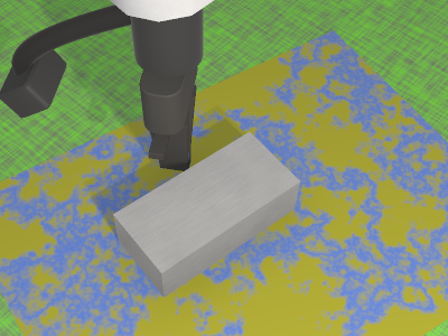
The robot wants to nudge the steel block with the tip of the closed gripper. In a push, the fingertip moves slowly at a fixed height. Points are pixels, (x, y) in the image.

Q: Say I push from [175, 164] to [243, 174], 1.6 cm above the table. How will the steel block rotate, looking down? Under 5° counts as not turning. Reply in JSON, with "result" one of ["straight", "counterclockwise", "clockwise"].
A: {"result": "clockwise"}
